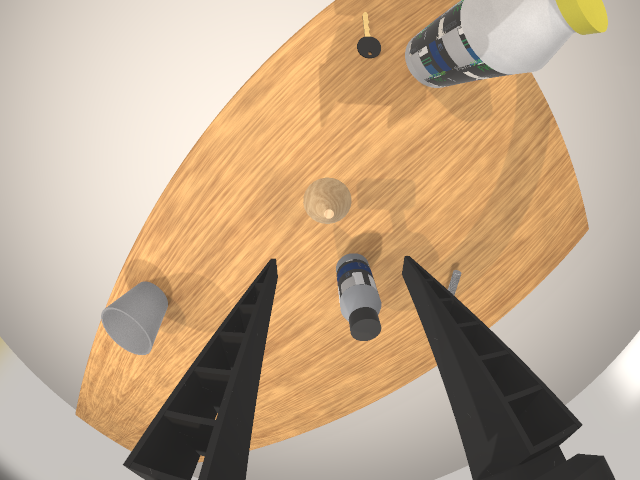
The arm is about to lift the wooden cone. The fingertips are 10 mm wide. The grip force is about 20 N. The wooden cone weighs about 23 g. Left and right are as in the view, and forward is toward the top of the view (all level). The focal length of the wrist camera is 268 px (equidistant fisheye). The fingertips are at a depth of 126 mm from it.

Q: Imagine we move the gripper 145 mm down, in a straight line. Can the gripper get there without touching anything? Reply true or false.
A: true

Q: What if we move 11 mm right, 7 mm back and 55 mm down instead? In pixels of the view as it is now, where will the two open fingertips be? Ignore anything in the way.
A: [304, 234] and [393, 233]

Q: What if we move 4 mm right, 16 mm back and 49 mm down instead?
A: [294, 251] and [385, 249]

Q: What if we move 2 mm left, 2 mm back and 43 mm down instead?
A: [282, 236] and [380, 234]

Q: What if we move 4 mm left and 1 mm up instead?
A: [268, 268] and [395, 265]
